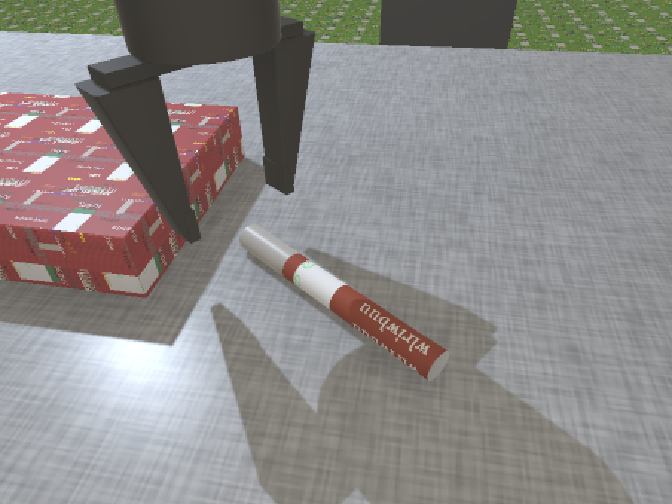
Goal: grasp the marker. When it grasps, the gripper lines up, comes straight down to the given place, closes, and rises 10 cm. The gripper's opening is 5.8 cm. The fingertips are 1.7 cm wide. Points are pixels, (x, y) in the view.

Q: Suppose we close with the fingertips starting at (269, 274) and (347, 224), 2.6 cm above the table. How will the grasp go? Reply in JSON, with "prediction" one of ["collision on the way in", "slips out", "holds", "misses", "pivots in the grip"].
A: {"prediction": "misses"}
